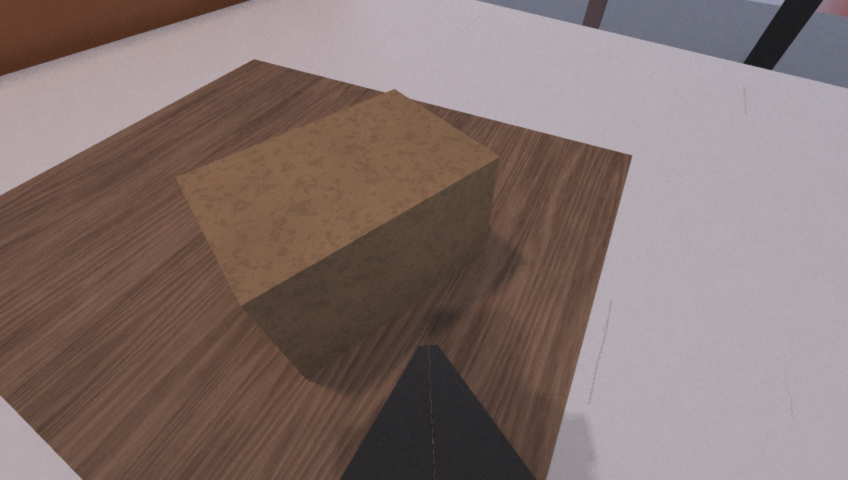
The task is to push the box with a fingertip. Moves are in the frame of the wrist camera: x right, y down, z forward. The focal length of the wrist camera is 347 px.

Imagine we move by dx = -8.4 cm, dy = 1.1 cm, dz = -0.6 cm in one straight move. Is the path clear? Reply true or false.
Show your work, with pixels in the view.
Path of the gripper's tip: (428, 355) to (182, 393)
Height above the table: 3.9 cm to 3.9 cm
Nothing is in the way.
Answer: true
